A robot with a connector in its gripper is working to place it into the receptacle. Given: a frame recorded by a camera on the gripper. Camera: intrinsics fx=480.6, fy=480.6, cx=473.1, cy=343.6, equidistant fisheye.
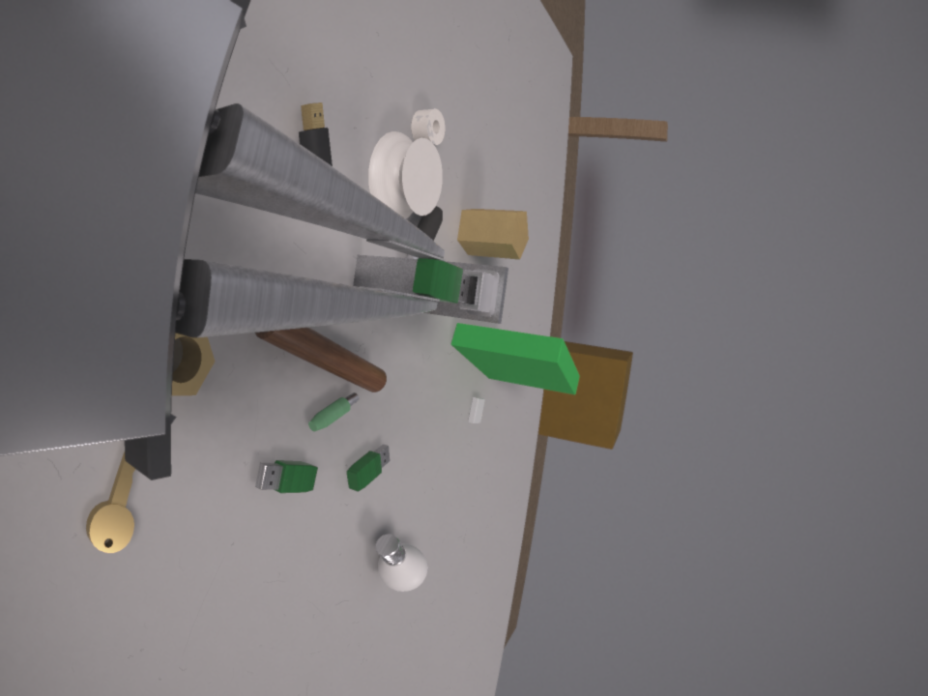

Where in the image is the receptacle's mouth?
[470, 290]
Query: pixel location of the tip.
[463, 288]
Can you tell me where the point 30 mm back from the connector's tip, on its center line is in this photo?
[432, 278]
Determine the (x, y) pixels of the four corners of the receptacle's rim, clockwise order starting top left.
[467, 275], [478, 276], [474, 304], [463, 303]
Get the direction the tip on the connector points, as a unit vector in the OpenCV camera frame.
[0.39, 0.03, 0.92]
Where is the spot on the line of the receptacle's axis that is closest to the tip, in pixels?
[470, 290]
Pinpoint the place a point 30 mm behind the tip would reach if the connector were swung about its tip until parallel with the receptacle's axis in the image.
[431, 281]
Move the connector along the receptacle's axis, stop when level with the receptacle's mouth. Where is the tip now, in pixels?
[464, 289]
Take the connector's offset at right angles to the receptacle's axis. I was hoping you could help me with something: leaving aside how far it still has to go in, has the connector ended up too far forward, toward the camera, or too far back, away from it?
back
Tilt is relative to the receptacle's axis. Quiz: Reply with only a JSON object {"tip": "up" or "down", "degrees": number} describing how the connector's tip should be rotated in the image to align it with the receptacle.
{"tip": "up", "degrees": 2.3}
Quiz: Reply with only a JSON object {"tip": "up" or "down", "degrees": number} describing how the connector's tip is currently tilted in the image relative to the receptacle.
{"tip": "down", "degrees": 2.3}
